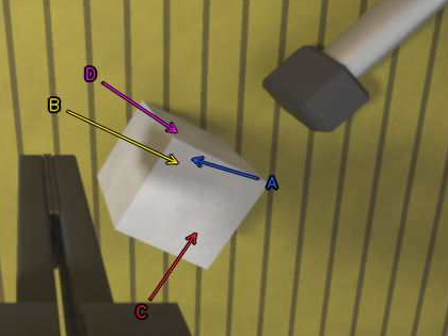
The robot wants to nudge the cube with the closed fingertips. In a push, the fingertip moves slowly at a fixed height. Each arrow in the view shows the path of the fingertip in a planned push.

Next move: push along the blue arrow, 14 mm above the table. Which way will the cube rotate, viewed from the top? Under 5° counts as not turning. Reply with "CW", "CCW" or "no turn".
CCW

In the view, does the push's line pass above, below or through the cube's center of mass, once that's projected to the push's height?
Above it

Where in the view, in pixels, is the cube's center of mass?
(172, 179)

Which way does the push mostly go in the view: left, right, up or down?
left

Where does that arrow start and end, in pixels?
From (257, 178) to (193, 159)
